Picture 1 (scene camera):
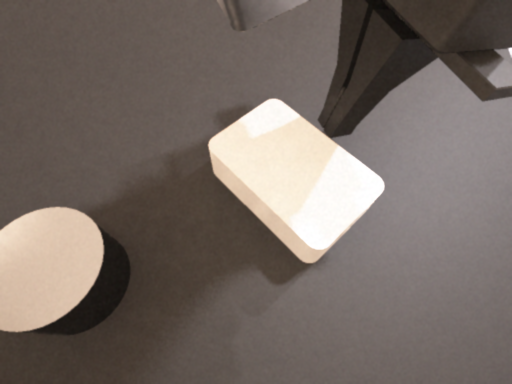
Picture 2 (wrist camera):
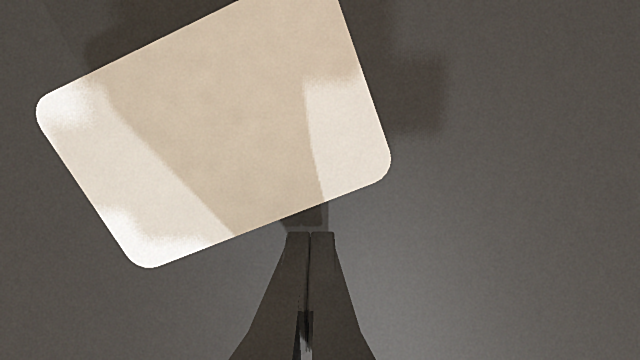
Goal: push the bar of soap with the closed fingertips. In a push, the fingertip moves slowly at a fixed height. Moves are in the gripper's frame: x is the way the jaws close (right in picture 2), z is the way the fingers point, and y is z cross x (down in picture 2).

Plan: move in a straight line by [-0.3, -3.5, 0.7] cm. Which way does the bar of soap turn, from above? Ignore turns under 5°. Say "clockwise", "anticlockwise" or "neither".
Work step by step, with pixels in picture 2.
The push goes from [311, 250] to [299, 159].
In picture 2, it goes mostly up.
The center of mass is at [232, 136].
The push's line passes right of the center of mass.
Pushing up, right of the center of mass, turns it counterclockwise.
Answer: anticlockwise
